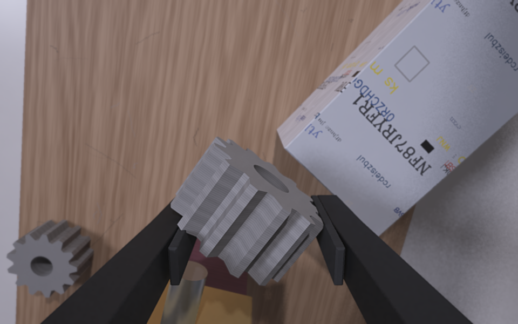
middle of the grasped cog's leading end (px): (228, 233)
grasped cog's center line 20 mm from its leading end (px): (266, 184)
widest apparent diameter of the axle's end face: 35 px
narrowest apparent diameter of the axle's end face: 19 px
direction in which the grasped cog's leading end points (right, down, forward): [-0.59, 0.78, 0.19]
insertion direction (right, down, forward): [-0.26, 0.94, 0.22]
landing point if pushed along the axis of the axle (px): (215, 283)
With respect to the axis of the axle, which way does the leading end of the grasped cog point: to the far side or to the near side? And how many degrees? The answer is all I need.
far side, 1 deg
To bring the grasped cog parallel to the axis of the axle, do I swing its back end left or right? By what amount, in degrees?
left, 21 deg
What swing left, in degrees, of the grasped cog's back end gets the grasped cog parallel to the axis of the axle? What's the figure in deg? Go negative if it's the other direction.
21
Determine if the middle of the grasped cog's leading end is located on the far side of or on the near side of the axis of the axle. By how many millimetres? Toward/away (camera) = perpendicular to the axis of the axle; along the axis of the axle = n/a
near side, 4.2 mm
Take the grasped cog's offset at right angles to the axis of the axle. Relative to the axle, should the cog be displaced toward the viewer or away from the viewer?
Away from the viewer
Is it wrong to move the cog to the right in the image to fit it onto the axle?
Yes
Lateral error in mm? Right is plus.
9.1 mm
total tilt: 21 deg
